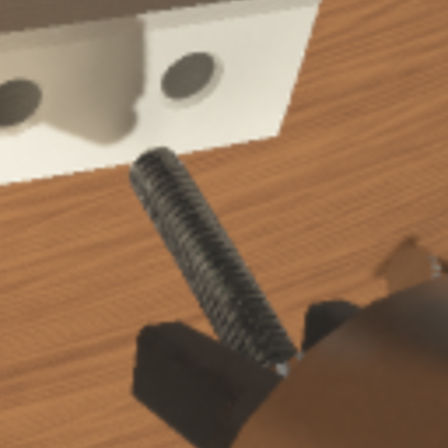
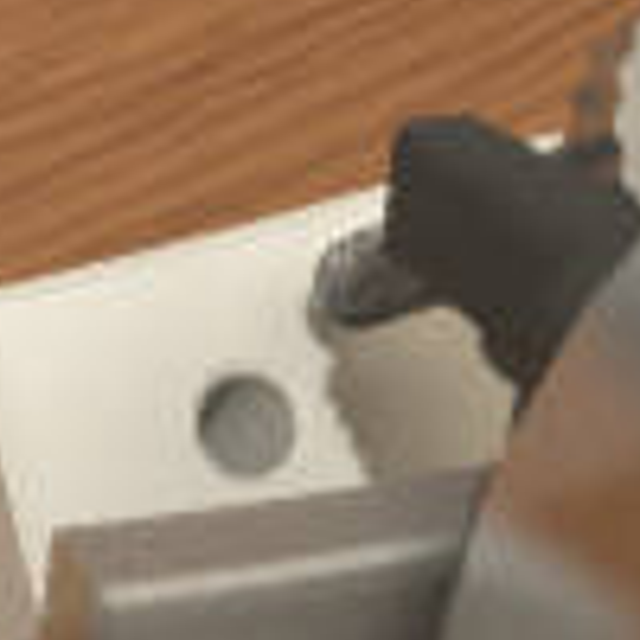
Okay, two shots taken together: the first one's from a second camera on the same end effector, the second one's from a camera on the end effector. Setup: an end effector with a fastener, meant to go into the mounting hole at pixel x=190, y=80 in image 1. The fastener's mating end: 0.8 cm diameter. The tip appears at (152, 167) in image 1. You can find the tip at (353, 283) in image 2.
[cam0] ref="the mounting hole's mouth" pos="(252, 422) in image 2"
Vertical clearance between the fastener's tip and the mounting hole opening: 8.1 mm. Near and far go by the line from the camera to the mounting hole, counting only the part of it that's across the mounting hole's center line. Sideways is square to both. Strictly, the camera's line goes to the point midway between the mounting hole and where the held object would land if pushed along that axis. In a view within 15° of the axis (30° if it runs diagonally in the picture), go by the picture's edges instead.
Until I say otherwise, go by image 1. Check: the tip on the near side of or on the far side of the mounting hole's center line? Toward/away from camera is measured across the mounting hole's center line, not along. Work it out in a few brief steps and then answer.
Image 1: tip at (152, 167), mounting hole at (190, 80)
Image 2: tip at (353, 283), mounting hole at (252, 422)
Let g be the gap along the axis, d the offset away from image 1's camera, and s the offset to the right in image 1
s ≈ -10.9 mm
In image 1 it looks 7.2 mm out along the axis: 0.77 g + 0.64 d + 0.03 s = 7.2
In image 2 it looks -5.7 mm across the axis (down is positive): -0.93 d + 0.36 s = -5.7
Solving: g = 8.2 mm, d = 1.9 mm
=> Far side

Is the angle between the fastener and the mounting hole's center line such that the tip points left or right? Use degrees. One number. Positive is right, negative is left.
-4

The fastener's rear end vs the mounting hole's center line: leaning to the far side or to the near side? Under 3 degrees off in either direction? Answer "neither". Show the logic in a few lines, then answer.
If it were straight, the fastener would be seen about 53° from end-on
It's seen about 46° from end-on
Its rear end leans 53 - 46 = 7° to the near side, so its tip points to the far side
=> Near side
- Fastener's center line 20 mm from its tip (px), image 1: (209, 261)
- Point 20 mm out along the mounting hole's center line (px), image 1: (249, 180)
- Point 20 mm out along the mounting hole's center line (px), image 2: (361, 360)
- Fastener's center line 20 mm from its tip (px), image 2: (483, 235)
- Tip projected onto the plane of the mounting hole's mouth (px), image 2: (311, 311)
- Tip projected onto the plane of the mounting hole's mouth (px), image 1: (131, 128)

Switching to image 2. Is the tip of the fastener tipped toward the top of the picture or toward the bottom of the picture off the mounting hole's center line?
Up

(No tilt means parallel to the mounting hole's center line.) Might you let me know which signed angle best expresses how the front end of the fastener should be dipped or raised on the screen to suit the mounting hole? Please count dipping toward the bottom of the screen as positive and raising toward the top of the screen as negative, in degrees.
+7°
